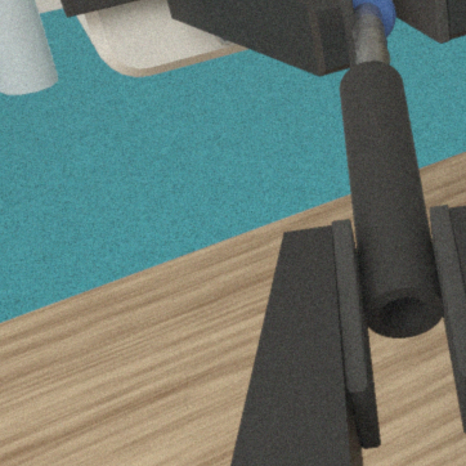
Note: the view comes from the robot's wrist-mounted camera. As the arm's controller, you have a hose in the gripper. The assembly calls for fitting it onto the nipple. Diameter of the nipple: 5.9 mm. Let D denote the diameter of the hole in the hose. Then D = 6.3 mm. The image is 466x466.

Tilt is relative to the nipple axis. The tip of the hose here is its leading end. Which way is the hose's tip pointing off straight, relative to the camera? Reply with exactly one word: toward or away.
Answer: toward

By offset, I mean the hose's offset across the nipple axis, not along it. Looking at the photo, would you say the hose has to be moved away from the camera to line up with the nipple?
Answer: Yes

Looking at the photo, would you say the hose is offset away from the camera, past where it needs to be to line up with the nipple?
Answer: No

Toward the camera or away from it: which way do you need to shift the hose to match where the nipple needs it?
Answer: Away

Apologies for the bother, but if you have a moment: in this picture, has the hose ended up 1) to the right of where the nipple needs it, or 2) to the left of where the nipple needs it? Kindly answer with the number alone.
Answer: 2
